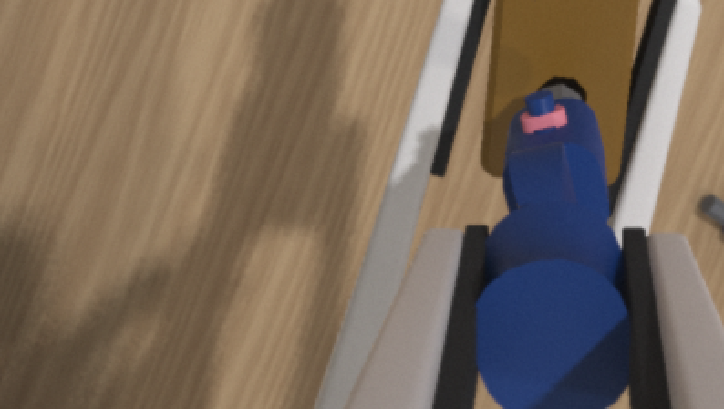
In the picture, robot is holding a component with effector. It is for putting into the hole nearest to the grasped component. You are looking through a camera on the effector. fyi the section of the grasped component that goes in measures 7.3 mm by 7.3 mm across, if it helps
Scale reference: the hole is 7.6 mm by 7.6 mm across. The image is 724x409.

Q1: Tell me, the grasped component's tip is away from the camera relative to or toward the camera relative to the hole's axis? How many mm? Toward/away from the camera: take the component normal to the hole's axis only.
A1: 2.0 mm toward

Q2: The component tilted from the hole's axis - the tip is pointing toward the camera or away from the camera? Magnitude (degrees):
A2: 1° away

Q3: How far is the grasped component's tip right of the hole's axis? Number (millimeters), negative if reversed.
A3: -0.6

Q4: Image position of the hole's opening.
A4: (561, 100)

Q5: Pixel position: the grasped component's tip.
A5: (557, 109)

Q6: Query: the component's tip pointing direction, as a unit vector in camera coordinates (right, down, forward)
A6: [0.01, -0.17, 0.98]

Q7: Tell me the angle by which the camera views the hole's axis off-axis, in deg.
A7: 18

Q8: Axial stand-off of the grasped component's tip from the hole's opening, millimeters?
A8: 9.9 mm

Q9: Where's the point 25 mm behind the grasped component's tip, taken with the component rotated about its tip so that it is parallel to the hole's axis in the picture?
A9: (557, 173)

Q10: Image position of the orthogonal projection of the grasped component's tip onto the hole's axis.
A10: (561, 122)

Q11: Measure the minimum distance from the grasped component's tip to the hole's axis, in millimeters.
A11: 2.1
